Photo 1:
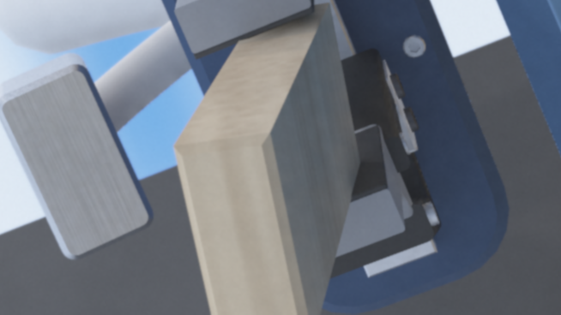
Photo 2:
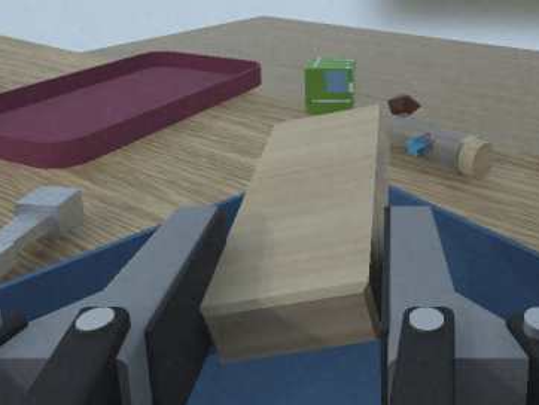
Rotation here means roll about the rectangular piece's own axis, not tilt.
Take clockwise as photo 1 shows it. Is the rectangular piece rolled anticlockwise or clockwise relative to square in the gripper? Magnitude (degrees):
clockwise, 12°
